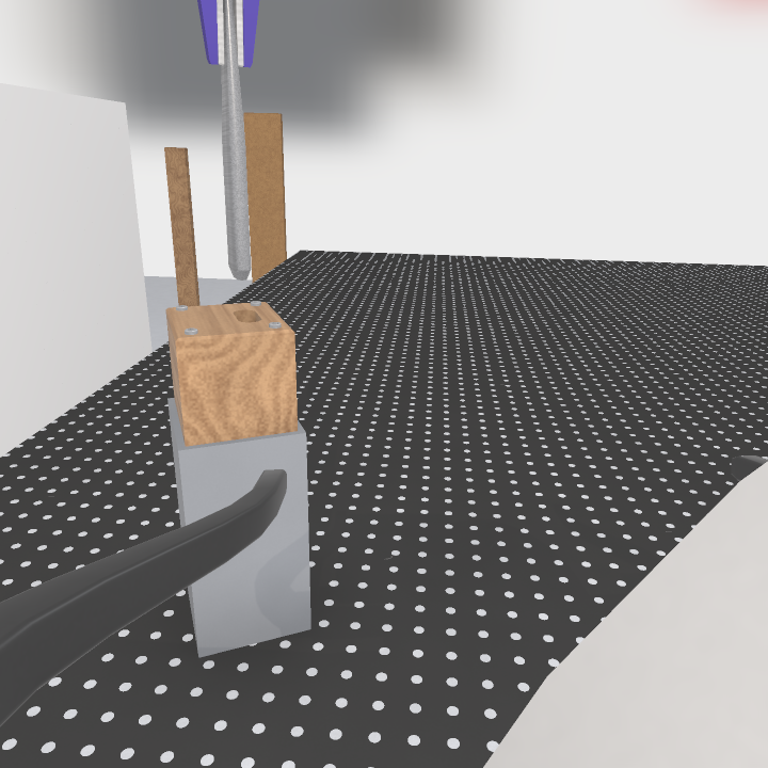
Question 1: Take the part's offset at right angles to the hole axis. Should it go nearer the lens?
Yes

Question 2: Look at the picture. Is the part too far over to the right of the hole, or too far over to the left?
left

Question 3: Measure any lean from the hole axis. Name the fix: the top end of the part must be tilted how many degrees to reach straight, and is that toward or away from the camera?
2 degrees toward the camera

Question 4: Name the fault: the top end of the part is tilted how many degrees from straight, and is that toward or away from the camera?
2 degrees away from the camera
